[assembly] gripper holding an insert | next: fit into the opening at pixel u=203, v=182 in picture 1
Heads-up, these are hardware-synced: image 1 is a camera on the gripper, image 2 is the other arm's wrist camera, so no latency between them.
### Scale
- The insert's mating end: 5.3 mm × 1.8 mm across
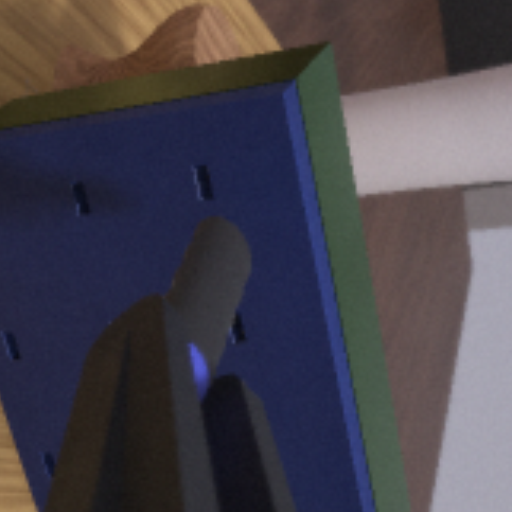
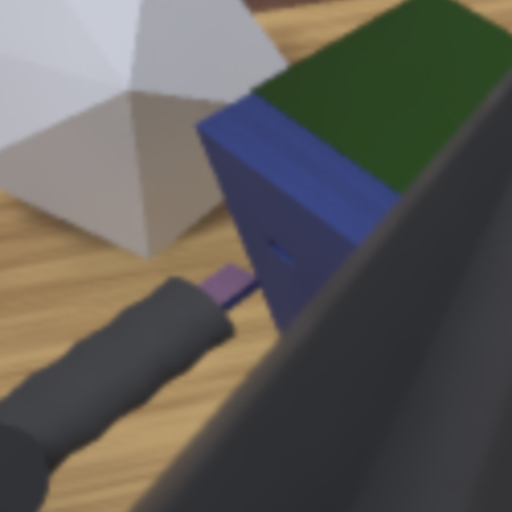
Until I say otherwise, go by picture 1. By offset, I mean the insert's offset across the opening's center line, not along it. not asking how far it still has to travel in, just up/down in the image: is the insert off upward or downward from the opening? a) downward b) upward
a
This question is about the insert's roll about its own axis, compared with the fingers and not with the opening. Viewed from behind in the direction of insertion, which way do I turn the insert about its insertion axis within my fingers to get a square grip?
Anticlockwise
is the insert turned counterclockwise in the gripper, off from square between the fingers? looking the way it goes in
no
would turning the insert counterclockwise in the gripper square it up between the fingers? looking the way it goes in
yes
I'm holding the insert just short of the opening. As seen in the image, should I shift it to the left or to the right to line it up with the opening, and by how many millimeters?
To the left, 6.8 mm
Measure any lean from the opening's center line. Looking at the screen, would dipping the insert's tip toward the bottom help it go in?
Yes
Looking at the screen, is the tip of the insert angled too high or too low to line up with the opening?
Too high
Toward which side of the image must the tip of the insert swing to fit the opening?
Right
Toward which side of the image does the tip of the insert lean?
Left
